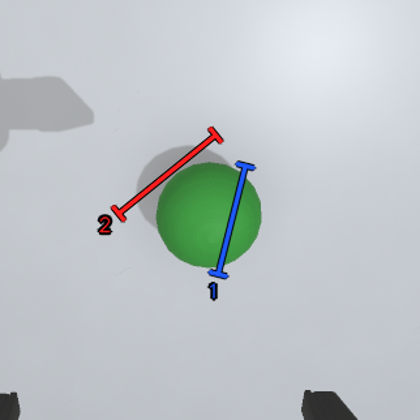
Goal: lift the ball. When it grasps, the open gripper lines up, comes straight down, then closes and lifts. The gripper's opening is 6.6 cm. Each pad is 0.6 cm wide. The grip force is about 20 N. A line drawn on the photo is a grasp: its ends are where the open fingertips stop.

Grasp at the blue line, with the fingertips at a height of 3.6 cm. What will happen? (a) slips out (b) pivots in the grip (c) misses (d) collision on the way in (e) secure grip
e
